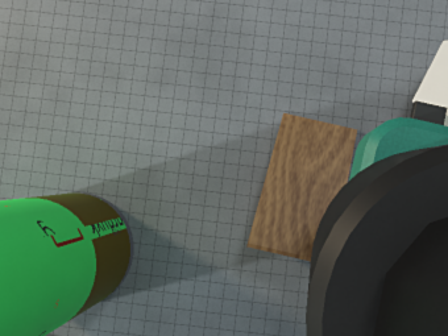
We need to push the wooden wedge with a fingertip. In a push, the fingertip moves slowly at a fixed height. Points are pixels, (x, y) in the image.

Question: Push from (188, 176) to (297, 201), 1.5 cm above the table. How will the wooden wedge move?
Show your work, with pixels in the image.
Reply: In the image, it goes mostly right.
The center of mass is at (301, 201).
The push's line passes through the center of mass.
Pushing right, through the center of mass, slides it with almost no turn.
Answer: It slides along with almost no turn.
